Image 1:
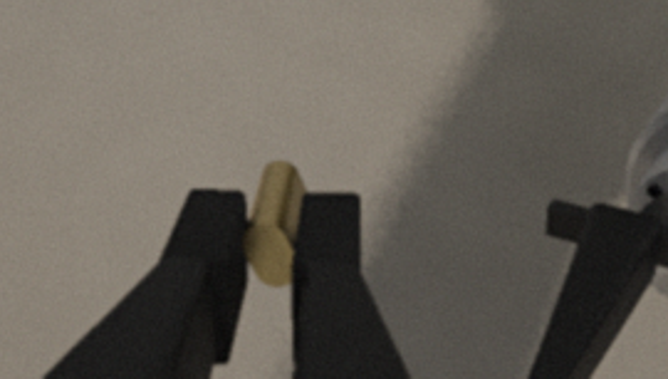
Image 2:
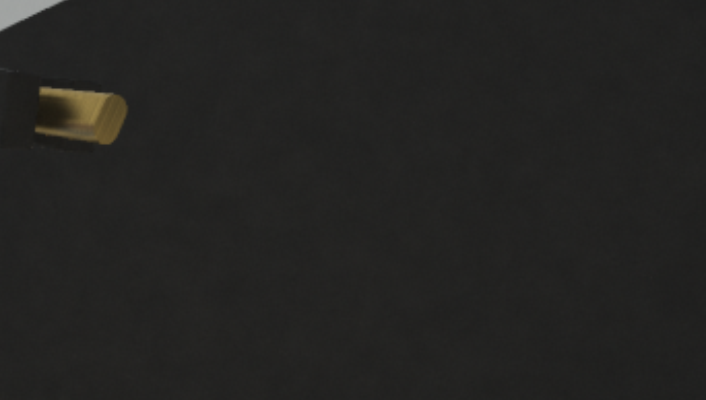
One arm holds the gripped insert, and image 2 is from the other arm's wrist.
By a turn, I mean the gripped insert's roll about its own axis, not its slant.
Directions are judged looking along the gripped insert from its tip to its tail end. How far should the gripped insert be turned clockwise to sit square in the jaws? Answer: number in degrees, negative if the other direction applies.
-23

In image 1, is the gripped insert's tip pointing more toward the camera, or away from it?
Away
